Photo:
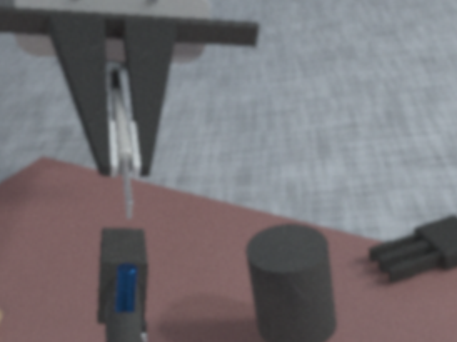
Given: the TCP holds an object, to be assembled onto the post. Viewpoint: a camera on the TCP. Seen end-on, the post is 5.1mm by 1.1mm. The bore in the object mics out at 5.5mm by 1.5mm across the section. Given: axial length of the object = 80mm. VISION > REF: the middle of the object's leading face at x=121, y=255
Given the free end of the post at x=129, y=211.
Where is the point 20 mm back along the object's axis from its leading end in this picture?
x=122, y=295
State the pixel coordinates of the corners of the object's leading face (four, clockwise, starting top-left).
x=101, y=226, x=144, y=228, x=141, y=284, x=98, y=283
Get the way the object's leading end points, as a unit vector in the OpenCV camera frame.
[-0.09, -0.17, 0.98]
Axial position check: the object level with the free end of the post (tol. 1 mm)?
no
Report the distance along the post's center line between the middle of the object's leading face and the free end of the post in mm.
25.1 mm
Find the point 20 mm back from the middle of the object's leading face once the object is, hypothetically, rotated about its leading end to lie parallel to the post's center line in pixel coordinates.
x=125, y=303
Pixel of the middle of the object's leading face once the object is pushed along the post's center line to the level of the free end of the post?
x=117, y=208
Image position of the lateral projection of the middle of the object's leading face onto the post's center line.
x=135, y=259
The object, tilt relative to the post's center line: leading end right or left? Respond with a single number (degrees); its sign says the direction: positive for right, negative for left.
1.2
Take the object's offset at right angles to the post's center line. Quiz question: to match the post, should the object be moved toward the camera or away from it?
Away from it
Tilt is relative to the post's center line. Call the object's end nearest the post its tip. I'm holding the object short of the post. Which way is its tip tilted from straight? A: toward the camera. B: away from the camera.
B
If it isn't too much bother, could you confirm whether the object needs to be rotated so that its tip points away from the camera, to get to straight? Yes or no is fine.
No
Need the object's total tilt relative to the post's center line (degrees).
5.7
